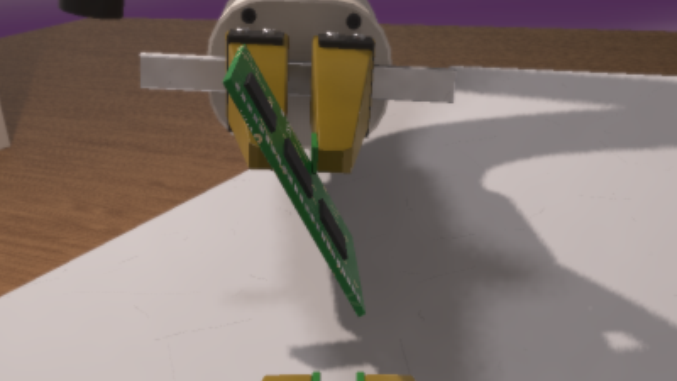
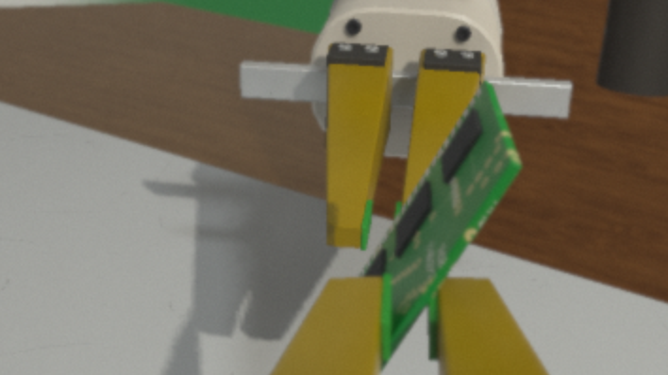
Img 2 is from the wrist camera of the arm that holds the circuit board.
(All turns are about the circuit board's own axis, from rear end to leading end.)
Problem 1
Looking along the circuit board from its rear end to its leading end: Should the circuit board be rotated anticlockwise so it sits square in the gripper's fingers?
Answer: Yes
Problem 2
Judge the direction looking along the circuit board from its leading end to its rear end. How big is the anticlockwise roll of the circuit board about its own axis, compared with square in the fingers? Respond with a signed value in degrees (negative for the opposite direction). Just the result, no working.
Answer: 31
